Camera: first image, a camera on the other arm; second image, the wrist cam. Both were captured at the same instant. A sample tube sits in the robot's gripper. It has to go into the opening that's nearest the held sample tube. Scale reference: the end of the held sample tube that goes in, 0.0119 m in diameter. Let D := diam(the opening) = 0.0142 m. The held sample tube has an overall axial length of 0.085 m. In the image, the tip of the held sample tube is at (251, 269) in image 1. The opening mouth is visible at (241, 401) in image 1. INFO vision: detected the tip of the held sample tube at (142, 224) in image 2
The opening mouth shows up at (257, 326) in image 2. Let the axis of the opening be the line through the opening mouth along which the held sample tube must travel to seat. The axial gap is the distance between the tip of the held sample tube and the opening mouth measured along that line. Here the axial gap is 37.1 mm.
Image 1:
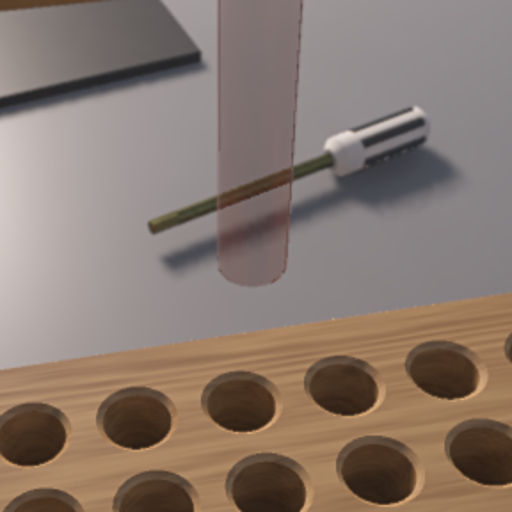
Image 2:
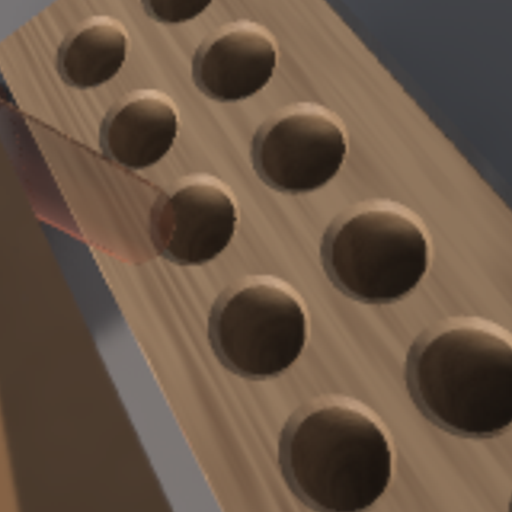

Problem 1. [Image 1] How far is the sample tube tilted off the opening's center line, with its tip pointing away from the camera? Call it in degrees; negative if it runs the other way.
-9
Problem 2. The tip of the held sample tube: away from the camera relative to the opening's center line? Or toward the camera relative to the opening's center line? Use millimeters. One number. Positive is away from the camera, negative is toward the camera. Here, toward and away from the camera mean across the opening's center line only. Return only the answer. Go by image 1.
-1.0
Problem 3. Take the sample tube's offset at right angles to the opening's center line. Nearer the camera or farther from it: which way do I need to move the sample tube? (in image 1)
Farther from it.
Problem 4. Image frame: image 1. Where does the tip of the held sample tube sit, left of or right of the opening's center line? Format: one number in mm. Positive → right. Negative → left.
-0.1
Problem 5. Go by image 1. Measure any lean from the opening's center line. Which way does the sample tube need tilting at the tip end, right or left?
Left
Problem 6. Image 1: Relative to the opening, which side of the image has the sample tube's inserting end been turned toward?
Right
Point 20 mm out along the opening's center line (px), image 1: (247, 333)
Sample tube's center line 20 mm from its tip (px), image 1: (255, 163)
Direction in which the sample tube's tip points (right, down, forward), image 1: [0.07, 0.75, 0.66]
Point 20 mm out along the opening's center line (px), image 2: (195, 274)
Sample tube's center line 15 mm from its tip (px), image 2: (74, 188)
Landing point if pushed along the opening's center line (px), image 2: (263, 325)
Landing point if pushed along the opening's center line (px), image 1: (240, 405)
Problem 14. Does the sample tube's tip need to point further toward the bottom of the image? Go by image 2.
Yes
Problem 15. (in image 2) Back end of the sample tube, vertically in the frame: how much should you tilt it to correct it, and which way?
8°, up
